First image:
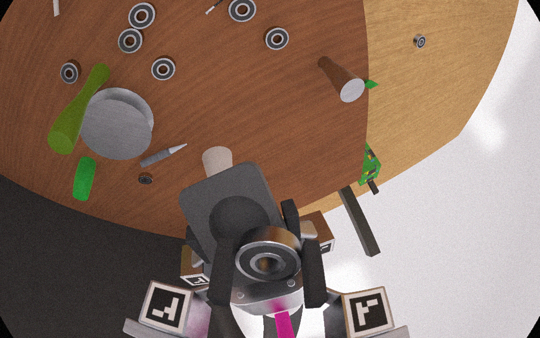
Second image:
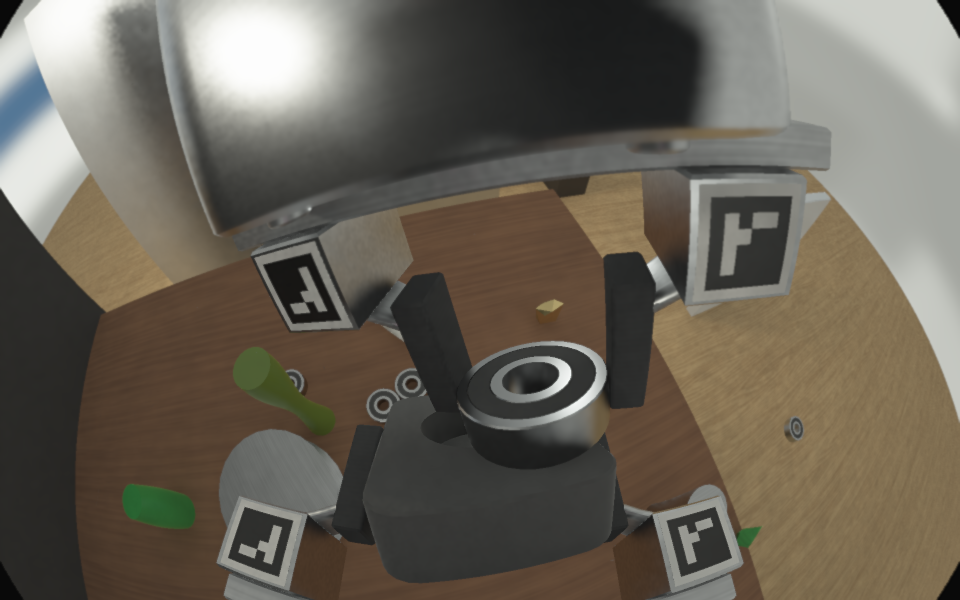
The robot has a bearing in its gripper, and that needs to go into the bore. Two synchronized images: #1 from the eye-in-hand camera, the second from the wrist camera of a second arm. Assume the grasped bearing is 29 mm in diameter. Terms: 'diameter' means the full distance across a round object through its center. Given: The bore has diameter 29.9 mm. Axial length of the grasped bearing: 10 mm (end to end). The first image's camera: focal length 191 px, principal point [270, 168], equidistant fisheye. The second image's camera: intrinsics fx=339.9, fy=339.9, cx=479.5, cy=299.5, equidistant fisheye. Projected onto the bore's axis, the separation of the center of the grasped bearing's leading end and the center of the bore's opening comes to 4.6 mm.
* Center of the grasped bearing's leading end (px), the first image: [269, 249]
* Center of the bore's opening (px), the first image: [238, 226]
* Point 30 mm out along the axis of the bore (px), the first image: [224, 259]
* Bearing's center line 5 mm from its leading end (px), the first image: [268, 256]
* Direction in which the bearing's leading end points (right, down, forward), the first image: [0.07, -0.39, 0.92]
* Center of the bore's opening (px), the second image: [482, 419]
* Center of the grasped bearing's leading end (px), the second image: [538, 416]
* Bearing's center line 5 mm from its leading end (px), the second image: [534, 396]
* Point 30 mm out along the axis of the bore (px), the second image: [470, 294]
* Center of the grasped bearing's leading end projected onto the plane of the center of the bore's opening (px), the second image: [539, 436]
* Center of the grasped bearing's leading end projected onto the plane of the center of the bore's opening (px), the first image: [269, 244]

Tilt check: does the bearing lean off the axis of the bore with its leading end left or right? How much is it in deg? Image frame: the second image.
Right, 7°

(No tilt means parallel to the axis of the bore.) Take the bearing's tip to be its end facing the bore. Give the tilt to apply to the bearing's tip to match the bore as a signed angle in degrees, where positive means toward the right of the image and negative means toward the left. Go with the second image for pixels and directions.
-7°

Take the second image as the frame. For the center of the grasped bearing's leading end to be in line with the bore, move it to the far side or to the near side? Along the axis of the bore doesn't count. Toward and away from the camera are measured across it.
Far side

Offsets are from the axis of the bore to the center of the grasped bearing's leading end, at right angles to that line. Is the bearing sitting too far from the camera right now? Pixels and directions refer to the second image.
No

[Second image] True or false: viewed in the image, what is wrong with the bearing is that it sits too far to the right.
True

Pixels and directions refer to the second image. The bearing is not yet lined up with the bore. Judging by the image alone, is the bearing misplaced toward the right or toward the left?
Toward the right

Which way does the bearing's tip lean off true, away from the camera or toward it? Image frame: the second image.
Away

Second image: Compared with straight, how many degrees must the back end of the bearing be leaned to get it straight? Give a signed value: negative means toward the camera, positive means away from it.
+17°
